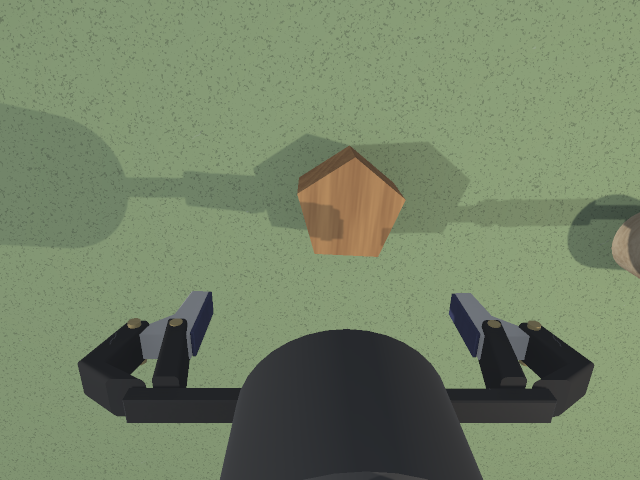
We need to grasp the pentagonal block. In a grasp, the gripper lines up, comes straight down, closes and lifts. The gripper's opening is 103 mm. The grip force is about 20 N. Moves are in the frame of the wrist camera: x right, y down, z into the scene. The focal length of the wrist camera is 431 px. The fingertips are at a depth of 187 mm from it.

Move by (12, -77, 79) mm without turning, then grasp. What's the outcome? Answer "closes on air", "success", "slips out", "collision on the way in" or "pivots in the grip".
slips out
